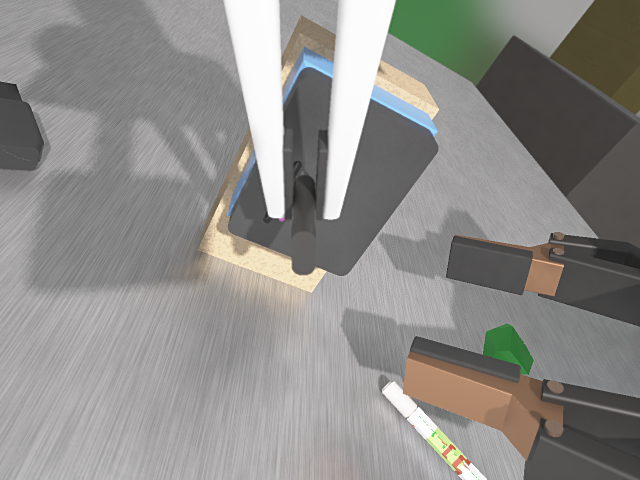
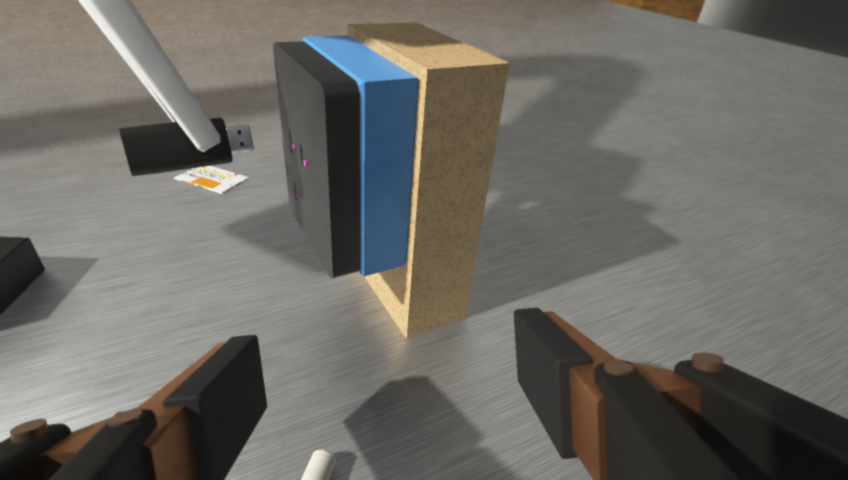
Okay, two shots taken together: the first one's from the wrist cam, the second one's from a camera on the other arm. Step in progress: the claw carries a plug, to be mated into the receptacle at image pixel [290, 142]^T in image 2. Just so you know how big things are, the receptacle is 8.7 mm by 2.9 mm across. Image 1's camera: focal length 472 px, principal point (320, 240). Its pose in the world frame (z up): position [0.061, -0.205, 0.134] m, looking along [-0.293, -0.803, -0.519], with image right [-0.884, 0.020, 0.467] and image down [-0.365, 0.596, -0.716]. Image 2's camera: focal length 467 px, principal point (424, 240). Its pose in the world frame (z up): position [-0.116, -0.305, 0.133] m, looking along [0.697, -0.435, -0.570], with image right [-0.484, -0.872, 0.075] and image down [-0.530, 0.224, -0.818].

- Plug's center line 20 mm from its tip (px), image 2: (181, 145)
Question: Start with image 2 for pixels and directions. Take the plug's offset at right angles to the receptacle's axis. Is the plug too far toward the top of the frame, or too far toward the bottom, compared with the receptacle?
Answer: Too far toward the top
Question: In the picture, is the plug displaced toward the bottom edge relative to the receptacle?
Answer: No
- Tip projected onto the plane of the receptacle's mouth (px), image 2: (291, 132)
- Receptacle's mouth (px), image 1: (293, 171)
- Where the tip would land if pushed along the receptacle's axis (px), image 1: (304, 163)
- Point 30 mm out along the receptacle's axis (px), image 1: (291, 224)
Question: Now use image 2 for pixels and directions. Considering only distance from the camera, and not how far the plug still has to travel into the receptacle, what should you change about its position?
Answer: Move it farther from the camera
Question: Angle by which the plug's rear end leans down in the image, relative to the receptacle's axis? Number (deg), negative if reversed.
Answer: 0
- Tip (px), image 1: (304, 183)
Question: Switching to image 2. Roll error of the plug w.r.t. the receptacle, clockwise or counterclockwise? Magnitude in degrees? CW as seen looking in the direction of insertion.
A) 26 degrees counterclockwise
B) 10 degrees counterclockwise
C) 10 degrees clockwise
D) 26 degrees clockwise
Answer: A
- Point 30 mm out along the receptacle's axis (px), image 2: (193, 155)
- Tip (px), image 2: (251, 137)
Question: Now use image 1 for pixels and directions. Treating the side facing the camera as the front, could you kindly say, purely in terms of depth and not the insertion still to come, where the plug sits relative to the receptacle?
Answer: In front of it
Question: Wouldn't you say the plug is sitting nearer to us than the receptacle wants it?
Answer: Yes
